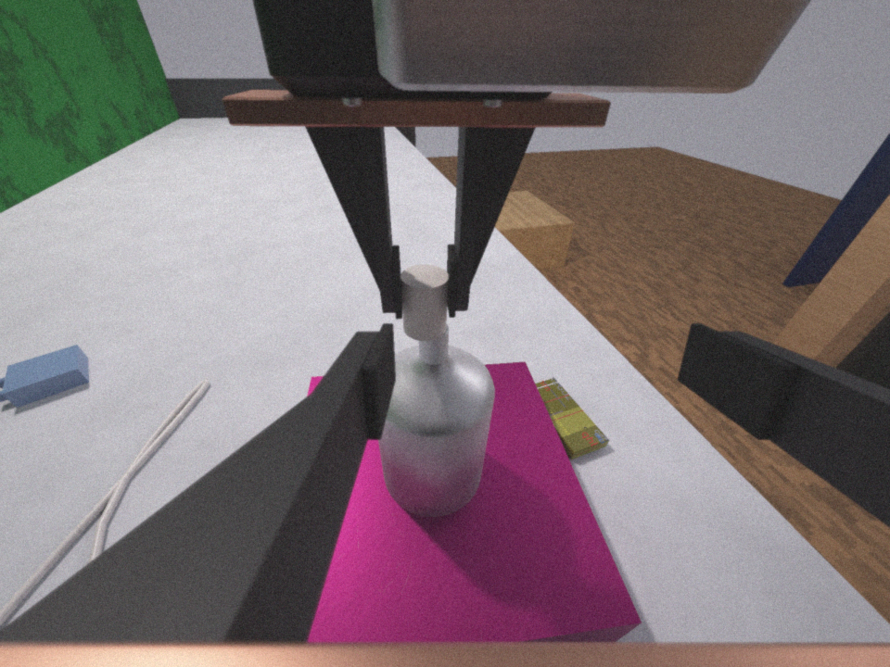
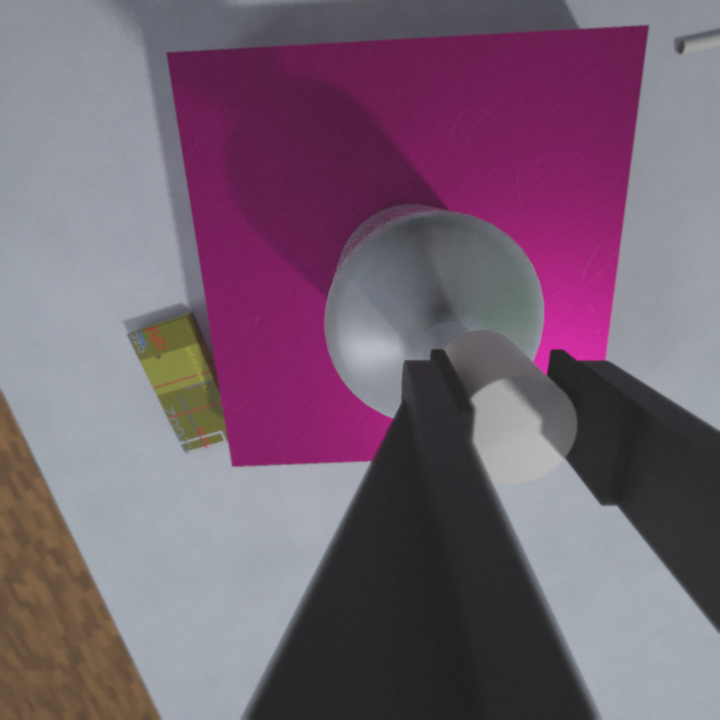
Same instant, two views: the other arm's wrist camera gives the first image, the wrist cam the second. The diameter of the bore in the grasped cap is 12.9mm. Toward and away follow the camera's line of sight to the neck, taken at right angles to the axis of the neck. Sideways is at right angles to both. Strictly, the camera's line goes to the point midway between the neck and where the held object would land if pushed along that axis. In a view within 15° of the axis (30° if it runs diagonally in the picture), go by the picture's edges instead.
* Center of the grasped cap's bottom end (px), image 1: (424, 327)
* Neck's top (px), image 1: (433, 328)
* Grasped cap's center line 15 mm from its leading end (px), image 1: (424, 296)
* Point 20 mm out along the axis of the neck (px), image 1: (434, 285)
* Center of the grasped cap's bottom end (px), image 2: (478, 373)
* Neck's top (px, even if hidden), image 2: (459, 372)
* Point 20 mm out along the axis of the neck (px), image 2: (484, 419)
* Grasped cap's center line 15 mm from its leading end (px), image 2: (499, 405)
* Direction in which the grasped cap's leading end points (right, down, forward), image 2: [0.01, -0.33, 0.94]
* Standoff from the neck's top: 0 mm
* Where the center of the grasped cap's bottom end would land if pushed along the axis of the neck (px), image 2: (478, 372)
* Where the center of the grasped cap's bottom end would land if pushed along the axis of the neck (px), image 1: (424, 328)

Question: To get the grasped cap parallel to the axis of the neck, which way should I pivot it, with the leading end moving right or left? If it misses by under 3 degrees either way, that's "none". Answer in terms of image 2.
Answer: none

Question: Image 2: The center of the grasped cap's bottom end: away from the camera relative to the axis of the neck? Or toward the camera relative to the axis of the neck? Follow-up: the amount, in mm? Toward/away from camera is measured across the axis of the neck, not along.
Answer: 2 mm away

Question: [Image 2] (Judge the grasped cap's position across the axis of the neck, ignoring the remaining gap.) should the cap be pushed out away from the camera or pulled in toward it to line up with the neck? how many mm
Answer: pulled in toward the camera, 2 mm

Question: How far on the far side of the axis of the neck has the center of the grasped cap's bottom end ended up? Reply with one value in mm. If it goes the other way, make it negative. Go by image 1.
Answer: 0
